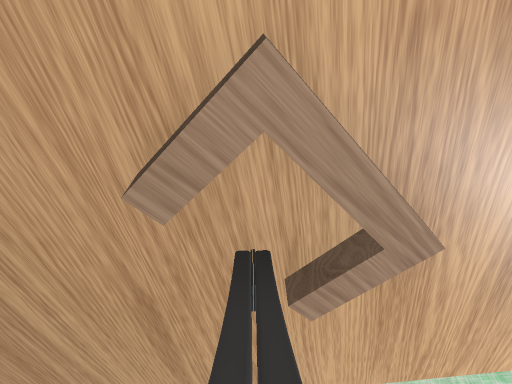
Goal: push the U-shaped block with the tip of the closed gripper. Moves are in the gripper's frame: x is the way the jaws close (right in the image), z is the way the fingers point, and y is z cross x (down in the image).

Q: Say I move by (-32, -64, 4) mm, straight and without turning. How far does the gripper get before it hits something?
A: About 31 mm

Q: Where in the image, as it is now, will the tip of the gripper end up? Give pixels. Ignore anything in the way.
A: (141, 103)

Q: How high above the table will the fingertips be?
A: 6 mm

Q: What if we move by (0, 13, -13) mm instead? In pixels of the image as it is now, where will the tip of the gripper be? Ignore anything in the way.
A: (254, 308)
